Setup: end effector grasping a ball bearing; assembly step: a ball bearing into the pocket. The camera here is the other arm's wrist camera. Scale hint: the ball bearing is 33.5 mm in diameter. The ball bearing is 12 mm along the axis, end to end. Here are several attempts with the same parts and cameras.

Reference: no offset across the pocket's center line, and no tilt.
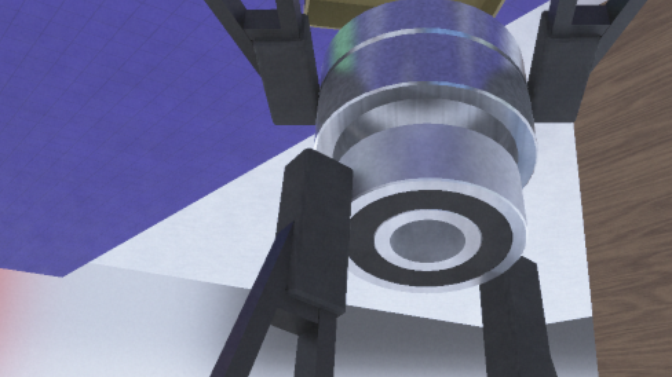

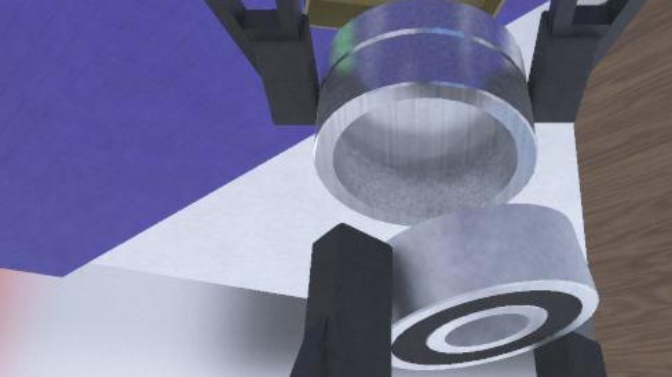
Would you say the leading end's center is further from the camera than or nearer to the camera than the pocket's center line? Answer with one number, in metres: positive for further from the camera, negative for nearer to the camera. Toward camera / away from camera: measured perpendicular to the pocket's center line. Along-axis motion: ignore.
-0.0066
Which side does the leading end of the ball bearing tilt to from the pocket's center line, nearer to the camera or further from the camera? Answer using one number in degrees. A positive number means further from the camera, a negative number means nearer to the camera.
-10
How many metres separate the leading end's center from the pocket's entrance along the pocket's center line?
0.0246 m

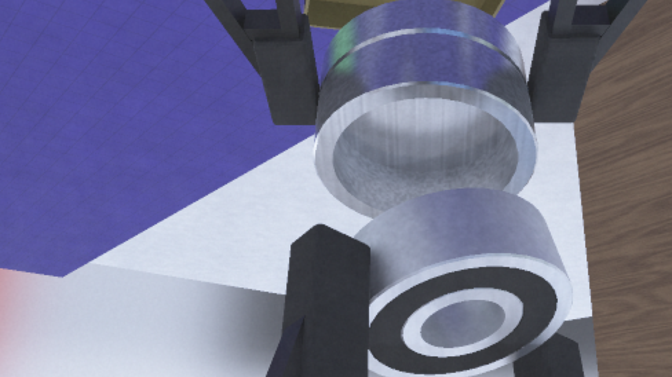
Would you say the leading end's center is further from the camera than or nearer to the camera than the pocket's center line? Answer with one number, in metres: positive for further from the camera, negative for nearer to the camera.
-0.0053
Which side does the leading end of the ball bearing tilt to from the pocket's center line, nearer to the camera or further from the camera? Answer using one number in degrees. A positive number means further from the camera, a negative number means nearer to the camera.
1
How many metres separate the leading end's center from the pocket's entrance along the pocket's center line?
0.0239 m

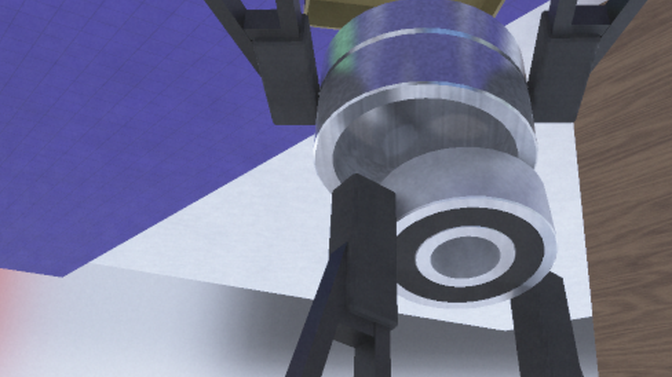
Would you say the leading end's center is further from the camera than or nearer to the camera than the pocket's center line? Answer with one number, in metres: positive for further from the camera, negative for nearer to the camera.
0.0116
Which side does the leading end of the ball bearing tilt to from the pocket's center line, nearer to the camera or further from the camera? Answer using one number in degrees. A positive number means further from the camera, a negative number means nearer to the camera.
3
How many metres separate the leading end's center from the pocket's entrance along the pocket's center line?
0.0019 m

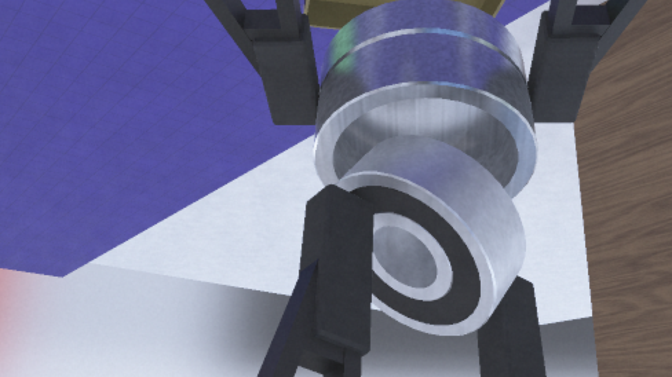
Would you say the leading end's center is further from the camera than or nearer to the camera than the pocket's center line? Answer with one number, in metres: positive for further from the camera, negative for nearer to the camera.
0.0029
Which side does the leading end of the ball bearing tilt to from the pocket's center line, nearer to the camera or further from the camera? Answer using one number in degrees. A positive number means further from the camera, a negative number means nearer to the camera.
13
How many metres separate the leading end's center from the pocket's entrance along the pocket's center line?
0.0100 m

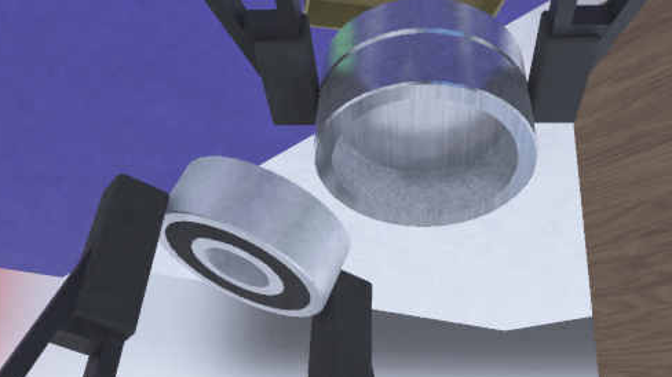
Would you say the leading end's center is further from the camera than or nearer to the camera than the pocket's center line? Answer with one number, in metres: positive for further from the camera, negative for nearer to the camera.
0.0086
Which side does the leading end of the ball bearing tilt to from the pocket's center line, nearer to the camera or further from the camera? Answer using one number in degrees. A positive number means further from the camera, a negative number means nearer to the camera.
-9
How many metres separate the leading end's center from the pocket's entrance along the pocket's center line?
0.0069 m

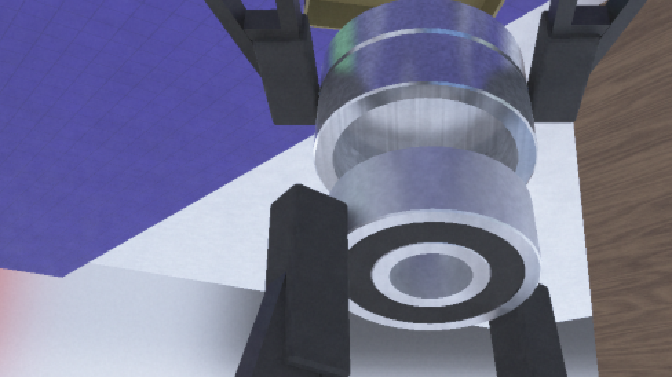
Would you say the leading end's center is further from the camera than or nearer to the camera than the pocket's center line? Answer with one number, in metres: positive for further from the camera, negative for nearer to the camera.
-0.0066
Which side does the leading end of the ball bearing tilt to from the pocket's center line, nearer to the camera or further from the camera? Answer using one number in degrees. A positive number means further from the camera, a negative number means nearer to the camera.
0
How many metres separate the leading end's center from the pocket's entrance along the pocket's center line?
0.0163 m

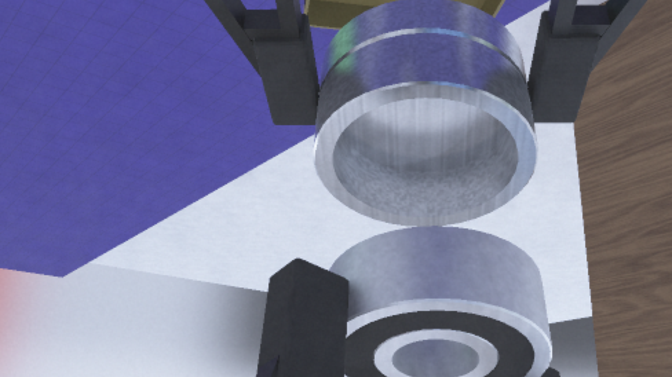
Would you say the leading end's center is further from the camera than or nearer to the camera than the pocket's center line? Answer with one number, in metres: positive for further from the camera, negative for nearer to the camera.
-0.0027
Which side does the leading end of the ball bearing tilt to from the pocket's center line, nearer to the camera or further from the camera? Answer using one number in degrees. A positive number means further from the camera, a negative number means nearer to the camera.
0
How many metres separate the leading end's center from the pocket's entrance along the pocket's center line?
0.0276 m
